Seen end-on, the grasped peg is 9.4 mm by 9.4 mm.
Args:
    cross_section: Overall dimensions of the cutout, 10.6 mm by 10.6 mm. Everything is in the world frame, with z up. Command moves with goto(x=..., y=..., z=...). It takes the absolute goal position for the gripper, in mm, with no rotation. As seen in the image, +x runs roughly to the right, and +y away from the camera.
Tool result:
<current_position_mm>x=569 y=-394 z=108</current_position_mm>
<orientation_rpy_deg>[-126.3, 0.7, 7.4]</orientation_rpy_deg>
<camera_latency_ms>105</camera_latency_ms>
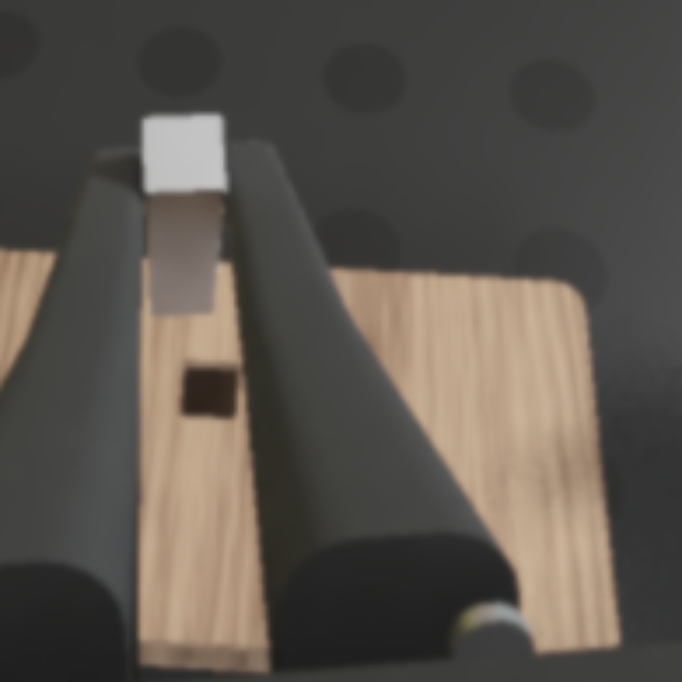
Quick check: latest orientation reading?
[-126.3, 0.7, 7.4]
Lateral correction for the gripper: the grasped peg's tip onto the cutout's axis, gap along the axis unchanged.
goto(x=572, y=-390, z=108)
